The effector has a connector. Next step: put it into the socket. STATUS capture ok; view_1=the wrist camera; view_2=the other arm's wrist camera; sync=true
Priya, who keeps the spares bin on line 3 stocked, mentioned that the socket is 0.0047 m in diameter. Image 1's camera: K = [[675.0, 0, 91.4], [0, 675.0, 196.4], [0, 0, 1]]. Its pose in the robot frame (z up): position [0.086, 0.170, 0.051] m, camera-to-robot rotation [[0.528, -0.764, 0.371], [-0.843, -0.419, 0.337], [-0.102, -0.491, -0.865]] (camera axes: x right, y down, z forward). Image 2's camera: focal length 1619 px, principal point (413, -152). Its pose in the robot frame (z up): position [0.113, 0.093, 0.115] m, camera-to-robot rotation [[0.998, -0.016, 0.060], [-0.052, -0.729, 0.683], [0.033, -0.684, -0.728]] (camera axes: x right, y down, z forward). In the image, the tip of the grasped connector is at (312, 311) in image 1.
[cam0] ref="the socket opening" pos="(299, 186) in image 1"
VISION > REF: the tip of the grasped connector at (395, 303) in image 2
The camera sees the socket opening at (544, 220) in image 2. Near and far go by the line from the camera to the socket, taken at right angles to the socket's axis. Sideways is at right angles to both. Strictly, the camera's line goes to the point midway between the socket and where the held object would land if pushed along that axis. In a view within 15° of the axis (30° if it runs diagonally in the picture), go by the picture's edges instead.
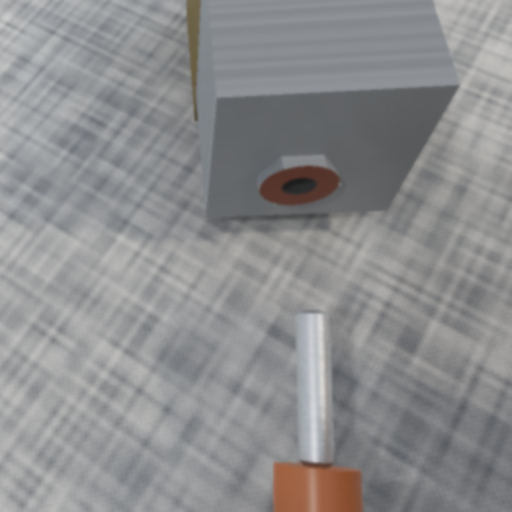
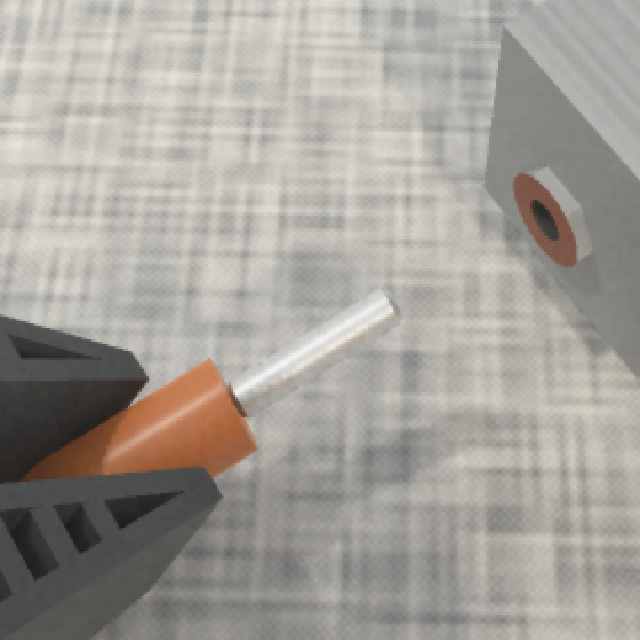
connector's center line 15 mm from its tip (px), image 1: (315, 439)
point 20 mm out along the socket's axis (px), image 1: (321, 327)
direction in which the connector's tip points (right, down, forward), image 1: [0.07, -0.95, 0.29]
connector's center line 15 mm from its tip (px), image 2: (261, 386)
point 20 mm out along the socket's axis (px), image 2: (381, 320)
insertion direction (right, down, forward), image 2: [0.83, -0.39, 0.41]
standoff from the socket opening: 17.9 mm
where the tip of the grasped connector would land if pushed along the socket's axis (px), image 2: (540, 214)
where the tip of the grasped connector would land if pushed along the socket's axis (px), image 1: (293, 186)
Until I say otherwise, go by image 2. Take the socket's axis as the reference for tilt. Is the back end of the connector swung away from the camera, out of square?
Yes
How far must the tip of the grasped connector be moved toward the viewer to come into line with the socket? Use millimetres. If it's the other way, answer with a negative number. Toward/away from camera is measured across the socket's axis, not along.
0.4
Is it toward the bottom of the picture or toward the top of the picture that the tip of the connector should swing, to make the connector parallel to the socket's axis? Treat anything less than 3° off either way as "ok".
ok
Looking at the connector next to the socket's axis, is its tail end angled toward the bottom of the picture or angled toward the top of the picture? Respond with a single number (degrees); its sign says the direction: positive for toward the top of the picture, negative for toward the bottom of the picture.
0
